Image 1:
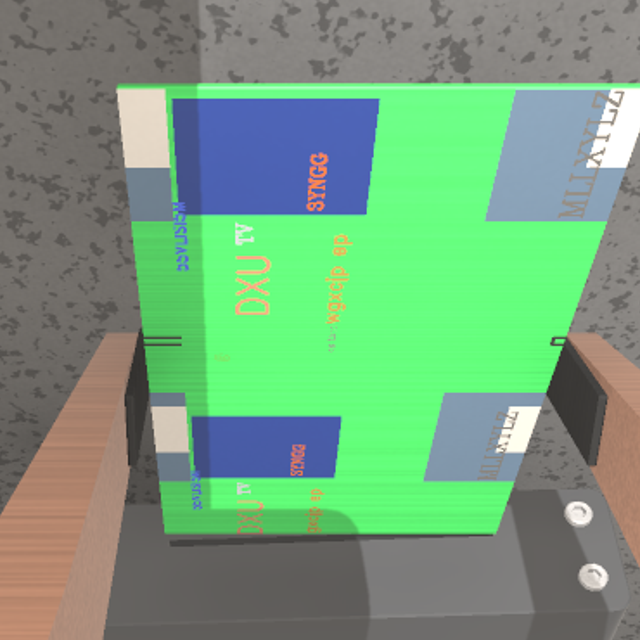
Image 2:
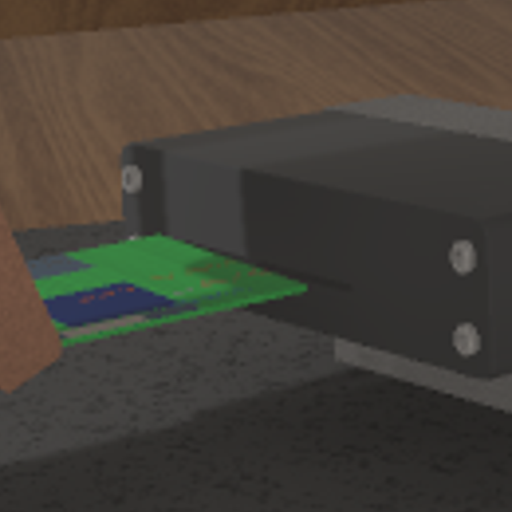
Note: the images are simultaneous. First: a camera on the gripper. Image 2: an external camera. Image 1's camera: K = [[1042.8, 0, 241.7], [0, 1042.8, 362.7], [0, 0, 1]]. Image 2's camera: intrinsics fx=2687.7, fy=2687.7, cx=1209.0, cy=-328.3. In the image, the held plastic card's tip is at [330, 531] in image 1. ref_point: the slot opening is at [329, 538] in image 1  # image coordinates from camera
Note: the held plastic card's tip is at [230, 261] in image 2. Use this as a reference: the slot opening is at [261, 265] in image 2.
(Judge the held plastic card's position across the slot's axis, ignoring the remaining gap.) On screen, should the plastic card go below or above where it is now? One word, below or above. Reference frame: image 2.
below
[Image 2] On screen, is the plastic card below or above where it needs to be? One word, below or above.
above
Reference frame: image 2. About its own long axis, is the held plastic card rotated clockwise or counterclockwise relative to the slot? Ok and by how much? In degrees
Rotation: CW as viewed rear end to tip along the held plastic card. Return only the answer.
0°
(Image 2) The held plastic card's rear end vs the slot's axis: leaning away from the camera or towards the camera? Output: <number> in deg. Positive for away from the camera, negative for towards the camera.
4
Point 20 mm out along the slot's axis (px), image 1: [329, 473]
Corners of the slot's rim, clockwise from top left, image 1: [175, 540], [485, 529], [486, 536], [175, 546]
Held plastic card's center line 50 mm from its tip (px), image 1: [355, 325]
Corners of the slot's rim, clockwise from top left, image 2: [182, 240], [348, 284], [348, 292], [182, 248]
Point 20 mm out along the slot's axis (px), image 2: [136, 291]
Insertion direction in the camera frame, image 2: [0.68, -0.03, 0.73]
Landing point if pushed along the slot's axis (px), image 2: [261, 254]
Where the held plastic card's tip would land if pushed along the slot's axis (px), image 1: [330, 546]
